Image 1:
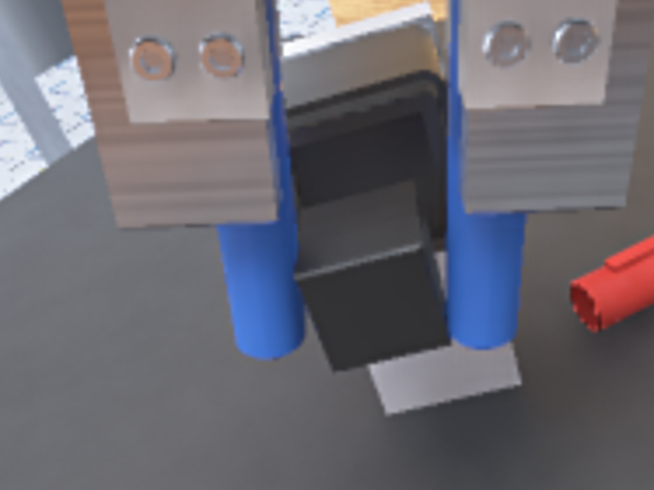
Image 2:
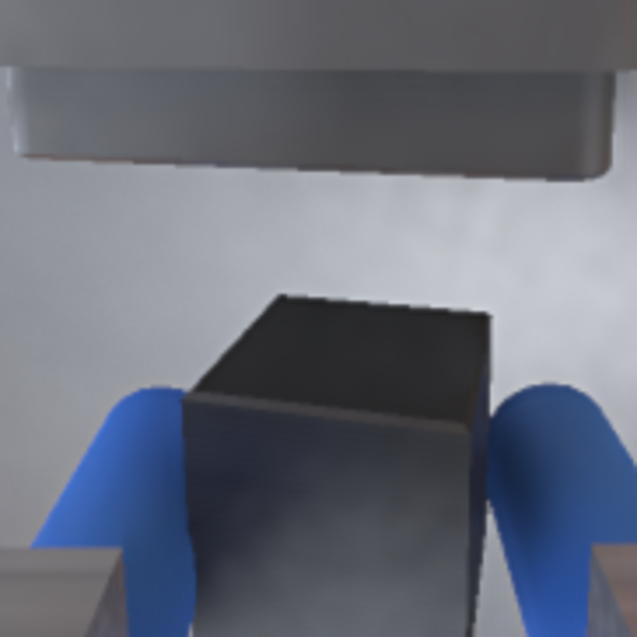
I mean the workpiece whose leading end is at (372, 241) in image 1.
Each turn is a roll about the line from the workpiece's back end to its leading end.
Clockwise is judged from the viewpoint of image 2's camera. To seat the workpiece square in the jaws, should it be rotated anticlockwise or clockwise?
Anticlockwise
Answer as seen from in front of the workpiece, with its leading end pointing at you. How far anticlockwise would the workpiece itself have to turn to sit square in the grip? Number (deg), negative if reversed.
14
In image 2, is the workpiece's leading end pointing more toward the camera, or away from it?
Toward
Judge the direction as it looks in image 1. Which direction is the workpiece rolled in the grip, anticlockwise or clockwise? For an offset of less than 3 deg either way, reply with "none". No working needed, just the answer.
Anticlockwise
